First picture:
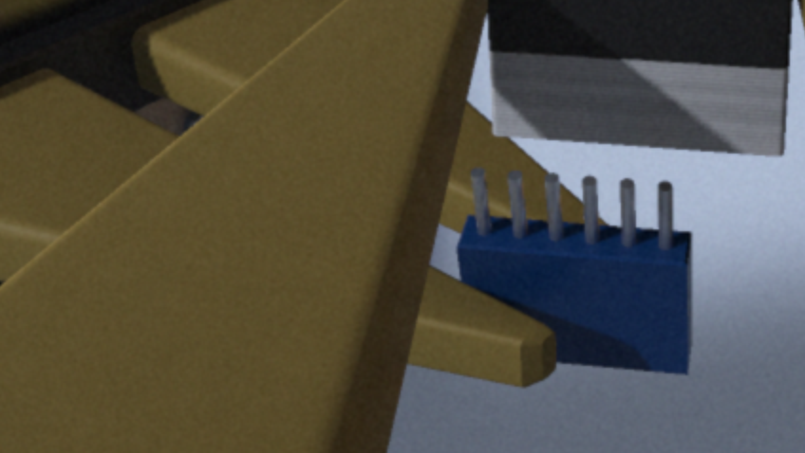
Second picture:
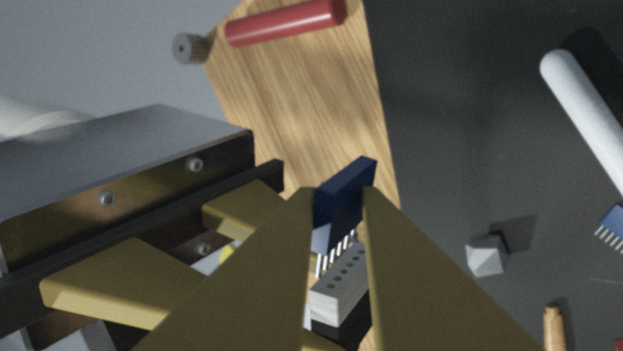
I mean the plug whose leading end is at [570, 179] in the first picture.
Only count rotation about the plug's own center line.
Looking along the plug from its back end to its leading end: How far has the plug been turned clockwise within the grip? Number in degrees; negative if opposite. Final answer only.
+27
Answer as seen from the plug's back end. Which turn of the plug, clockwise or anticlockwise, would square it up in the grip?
anticlockwise
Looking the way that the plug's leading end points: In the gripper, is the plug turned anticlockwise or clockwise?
clockwise
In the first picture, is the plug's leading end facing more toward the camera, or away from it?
toward
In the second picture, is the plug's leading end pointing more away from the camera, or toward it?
away
